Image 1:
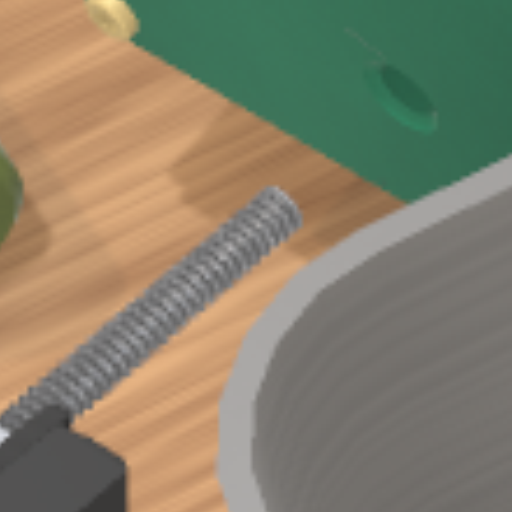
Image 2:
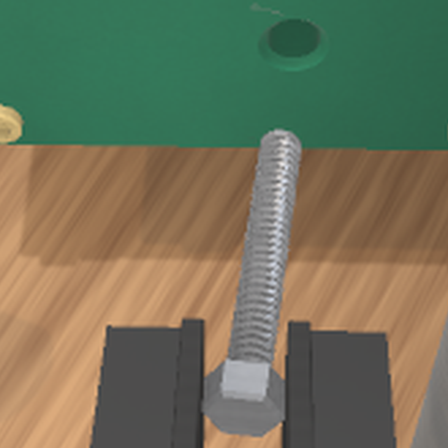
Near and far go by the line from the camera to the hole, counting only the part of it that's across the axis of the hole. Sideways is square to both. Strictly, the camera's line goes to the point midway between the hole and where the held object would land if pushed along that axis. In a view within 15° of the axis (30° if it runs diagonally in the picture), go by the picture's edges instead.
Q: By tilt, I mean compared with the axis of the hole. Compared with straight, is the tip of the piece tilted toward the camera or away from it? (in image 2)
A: The tip is tilted 5° away from the camera.
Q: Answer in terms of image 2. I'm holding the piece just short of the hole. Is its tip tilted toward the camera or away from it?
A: Away from the camera.
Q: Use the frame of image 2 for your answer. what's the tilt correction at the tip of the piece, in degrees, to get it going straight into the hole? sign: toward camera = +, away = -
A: +5°
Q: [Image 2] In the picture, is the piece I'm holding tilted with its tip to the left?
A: No
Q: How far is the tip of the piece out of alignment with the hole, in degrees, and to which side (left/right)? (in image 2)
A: 5 degrees, right
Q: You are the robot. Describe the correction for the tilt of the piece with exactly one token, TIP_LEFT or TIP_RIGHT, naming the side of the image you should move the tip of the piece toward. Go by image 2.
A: TIP_LEFT
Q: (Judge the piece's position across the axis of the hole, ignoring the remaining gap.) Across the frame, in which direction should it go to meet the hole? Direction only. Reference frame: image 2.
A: right
